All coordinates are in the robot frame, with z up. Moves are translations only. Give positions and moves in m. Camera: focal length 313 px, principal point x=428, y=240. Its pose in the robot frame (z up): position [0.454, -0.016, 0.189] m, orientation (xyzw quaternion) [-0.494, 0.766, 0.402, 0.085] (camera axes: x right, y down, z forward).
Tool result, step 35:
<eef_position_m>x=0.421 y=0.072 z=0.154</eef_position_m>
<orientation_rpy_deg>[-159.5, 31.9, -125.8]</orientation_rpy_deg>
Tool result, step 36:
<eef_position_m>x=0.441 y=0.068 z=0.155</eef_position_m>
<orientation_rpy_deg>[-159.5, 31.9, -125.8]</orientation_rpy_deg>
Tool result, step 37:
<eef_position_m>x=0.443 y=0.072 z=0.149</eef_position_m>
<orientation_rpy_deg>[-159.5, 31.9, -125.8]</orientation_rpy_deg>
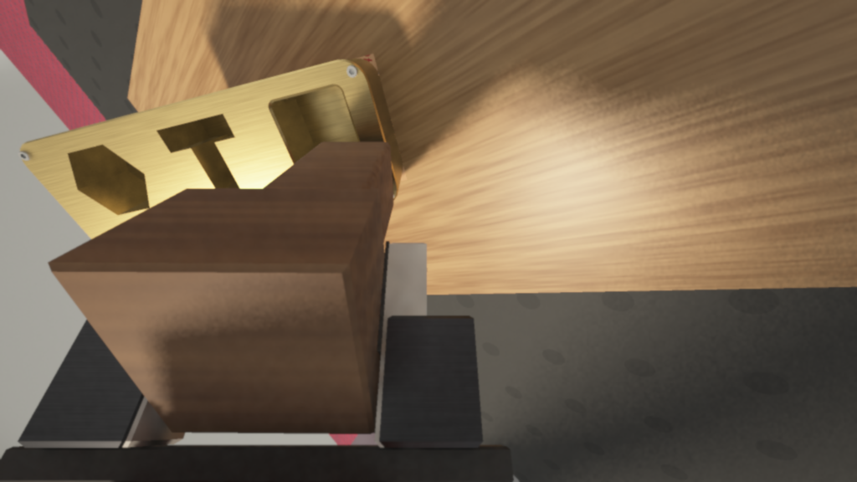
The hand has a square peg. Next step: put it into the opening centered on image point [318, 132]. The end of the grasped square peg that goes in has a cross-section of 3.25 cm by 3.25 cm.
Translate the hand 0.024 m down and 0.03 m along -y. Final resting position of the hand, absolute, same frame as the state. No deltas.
x=0.443 y=0.042 z=0.125
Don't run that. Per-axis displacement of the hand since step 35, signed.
x=0.022 y=0.000 z=-0.005
